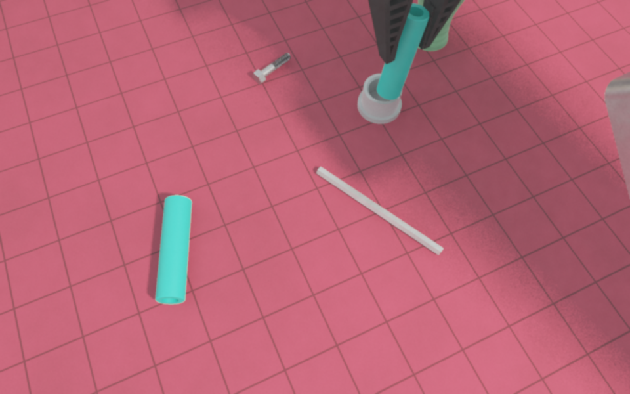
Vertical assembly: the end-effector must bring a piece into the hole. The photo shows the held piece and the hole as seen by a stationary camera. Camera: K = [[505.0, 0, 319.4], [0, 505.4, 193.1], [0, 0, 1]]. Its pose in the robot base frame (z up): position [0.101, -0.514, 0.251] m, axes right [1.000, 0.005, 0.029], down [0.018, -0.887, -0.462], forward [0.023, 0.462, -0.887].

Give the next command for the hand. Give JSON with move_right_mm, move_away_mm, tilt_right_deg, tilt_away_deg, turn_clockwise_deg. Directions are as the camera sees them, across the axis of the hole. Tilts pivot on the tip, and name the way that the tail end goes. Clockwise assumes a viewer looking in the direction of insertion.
{"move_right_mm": -3.5, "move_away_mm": 3.8, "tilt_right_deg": -5, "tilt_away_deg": -8, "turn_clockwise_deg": 0}
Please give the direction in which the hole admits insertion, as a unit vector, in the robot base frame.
[0.00, 0.00, -1.00]
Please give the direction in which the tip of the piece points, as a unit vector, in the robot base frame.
[-0.11, -0.12, -0.99]
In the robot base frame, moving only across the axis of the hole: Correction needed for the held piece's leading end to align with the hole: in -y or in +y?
+y
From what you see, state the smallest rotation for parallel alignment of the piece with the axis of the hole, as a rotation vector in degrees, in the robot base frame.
[7, -6, 0]
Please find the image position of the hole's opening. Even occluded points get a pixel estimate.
[382, 88]
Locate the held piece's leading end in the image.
[388, 91]
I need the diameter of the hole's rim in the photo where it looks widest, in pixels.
29 px
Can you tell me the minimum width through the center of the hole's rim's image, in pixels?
23 px
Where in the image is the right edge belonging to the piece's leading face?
[400, 94]
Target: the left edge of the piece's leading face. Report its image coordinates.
[376, 87]
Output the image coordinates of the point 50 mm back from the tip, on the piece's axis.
[413, 18]
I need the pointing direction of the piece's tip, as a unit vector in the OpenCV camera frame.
[-0.14, 0.56, 0.82]
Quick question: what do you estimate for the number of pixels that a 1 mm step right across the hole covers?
1.7
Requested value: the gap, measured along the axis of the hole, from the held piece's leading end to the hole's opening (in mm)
3.2 mm
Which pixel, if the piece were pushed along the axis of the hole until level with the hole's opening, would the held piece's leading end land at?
[387, 94]
